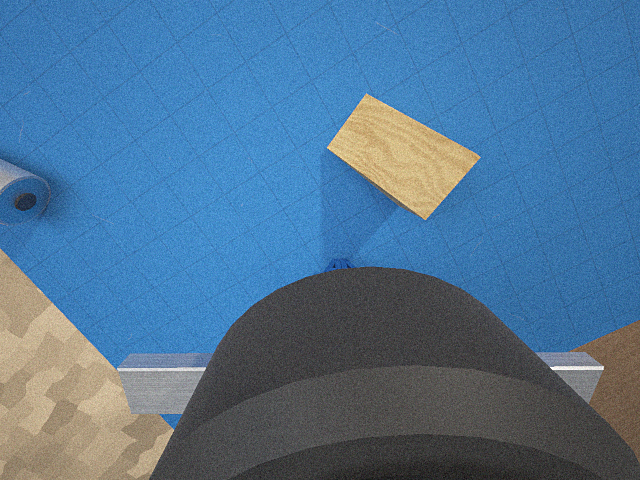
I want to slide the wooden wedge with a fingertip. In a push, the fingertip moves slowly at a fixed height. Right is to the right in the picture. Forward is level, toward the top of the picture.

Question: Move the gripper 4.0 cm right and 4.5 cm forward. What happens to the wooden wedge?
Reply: It slides, and turns counterclockwise by about 45° (seen from above).

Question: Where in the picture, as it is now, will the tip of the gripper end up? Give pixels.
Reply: [425, 179]
